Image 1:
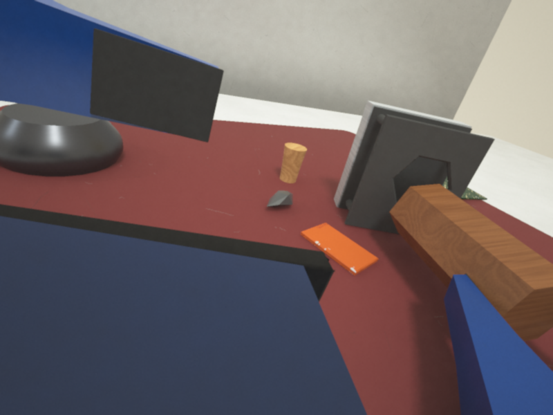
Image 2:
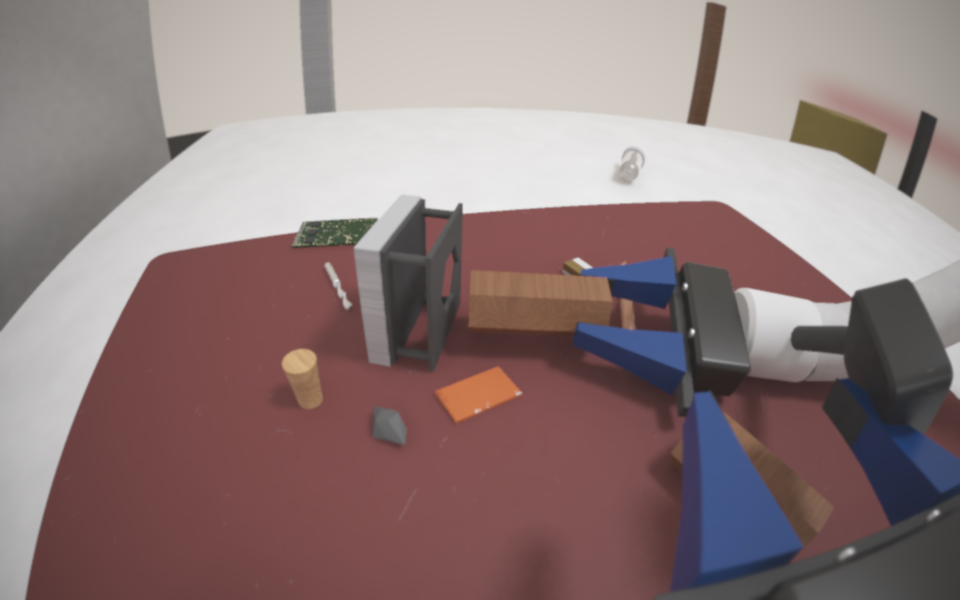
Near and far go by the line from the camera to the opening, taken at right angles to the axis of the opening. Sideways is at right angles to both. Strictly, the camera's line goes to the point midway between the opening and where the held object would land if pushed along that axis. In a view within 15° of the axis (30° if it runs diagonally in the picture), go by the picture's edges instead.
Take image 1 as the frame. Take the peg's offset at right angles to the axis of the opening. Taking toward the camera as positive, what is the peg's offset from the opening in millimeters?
-3 mm
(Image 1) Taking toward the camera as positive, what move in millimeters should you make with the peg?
3 mm
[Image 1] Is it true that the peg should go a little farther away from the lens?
No
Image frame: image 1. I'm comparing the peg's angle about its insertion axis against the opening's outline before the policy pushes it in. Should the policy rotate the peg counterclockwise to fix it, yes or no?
No.
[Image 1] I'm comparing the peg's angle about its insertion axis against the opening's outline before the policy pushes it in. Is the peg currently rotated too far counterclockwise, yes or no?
Yes.
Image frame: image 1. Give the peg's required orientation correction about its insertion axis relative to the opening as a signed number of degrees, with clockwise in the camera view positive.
11.9°
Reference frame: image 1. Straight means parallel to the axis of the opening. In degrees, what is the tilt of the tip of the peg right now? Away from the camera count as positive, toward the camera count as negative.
-8.9°
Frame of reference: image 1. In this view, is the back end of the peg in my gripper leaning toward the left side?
No
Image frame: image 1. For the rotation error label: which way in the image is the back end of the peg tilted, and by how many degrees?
Right, 5.2°
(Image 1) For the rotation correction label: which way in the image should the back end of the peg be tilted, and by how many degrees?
Left, 5.2°
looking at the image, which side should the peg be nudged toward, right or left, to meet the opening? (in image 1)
right
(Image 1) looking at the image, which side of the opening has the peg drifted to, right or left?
left
